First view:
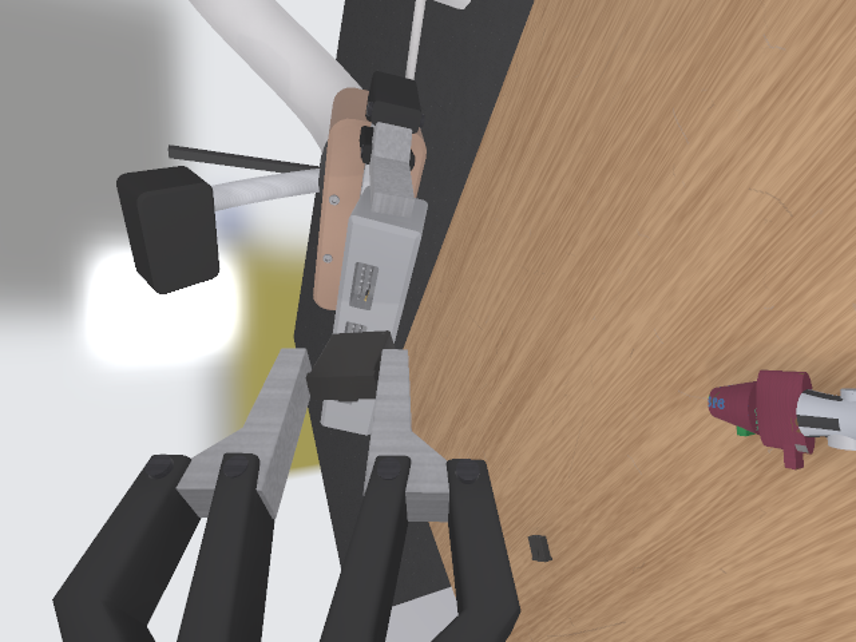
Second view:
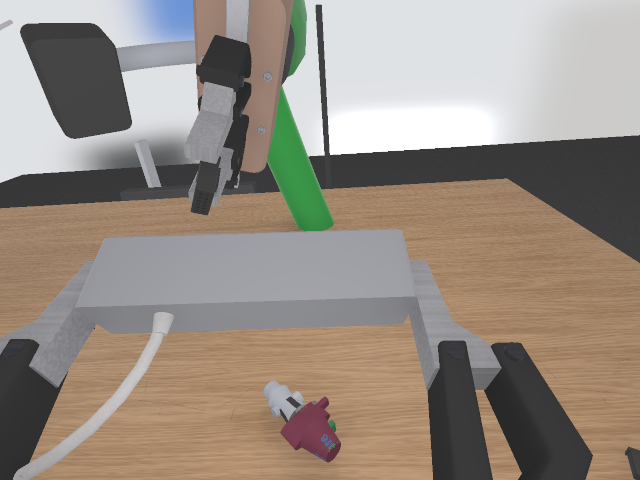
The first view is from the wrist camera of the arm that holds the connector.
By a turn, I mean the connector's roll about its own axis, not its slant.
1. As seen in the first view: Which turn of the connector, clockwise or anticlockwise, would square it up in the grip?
clockwise

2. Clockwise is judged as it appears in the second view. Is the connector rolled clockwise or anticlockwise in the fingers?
clockwise

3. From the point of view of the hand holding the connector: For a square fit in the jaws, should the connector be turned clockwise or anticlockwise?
clockwise

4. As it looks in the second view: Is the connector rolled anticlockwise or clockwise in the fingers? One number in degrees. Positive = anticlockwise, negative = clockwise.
-11
